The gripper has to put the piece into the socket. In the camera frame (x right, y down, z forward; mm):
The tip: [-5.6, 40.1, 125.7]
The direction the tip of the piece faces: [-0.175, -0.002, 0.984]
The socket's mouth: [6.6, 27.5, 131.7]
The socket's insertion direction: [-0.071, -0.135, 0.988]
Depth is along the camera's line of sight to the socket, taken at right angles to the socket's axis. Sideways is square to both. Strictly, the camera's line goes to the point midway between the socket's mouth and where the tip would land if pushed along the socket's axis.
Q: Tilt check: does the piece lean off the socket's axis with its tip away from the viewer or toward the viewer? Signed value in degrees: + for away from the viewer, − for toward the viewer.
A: 6
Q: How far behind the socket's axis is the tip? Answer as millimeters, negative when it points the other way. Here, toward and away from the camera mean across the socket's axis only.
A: 9.1
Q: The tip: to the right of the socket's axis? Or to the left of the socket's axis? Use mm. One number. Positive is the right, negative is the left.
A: -14.5
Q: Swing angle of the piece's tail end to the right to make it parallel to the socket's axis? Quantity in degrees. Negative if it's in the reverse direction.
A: -7
